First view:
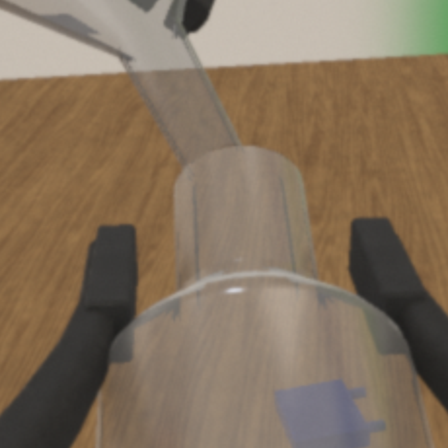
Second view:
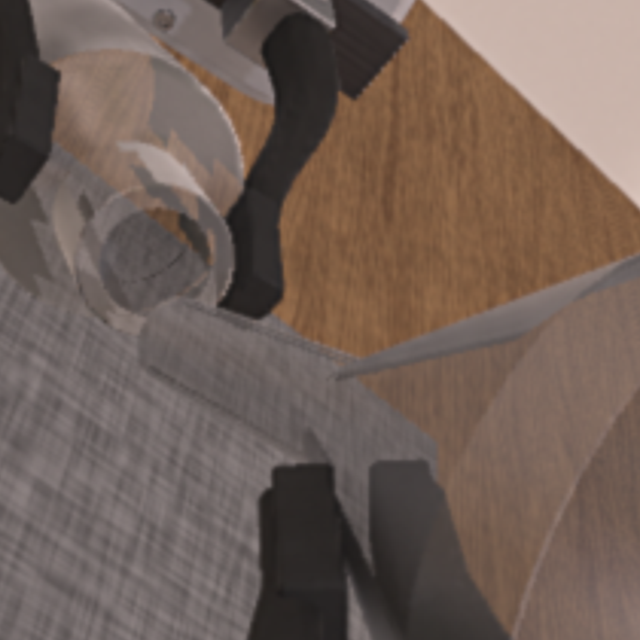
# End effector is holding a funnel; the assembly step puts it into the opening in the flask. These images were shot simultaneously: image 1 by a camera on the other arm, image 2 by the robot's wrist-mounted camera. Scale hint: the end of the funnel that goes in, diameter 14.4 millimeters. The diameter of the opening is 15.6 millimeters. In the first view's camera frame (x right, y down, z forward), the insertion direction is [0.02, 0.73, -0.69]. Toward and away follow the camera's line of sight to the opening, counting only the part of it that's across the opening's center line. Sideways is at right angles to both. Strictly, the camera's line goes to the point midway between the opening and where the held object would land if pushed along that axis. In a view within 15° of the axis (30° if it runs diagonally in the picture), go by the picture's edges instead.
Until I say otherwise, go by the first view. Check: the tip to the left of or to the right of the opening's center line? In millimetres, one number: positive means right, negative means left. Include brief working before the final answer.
Tip at x=216, y=164, opening at x=238, y=191
Gap along the axis ≈ 12.2 mm
Pushed straight in, it lands at x=219, y=212
Its miss has a component of 20.6 px left
Scale that way ≈ 5.79 px/mm
Offset = 20.6 / 5.79 = 3.6 mm
Answer: -3.6
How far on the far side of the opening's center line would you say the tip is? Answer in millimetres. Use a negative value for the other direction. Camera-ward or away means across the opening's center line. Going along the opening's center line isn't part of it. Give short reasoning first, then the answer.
The first view: tip at x=216, y=164, opening at x=238, y=191
The second view: tip at x=172, y=338, opening at x=155, y=263
Let g be the gap along the axis, d the offset away from the first view's camera, and s the offset to the right in the first view
s ≈ -3.6 mm
In the first view it looks 5.4 mm out along the axis: 0.73 g - 0.69 d - 0.01 s = 5.4
In the second view it looks -3.1 mm across the axis (right is positive): -0.91 d - 0.42 s = -3.1
Solving: g = 12.1 mm, d = 5.1 mm
Answer: +5.1
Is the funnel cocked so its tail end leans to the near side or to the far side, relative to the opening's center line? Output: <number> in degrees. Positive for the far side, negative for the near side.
-17
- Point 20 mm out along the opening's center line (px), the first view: x=231, y=113
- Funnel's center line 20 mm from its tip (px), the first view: x=172, y=83
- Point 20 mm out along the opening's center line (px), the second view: x=186, y=314
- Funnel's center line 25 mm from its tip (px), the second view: x=304, y=399
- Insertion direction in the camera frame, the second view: [-0.28, -0.42, 0.86]
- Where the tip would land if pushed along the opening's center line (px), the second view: x=155, y=306
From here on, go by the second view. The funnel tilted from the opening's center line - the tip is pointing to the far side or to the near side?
Near side
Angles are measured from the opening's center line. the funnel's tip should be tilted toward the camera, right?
no
